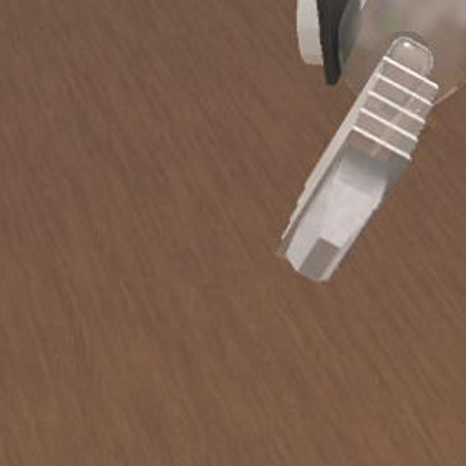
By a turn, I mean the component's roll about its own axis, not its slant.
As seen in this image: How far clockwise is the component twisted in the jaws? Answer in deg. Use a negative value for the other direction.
30
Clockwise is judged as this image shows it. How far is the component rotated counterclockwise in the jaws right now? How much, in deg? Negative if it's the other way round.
-30
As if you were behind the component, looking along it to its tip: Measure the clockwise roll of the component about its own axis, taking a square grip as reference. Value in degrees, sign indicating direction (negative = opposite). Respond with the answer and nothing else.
-30
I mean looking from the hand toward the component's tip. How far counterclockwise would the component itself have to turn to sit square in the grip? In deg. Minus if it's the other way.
-30
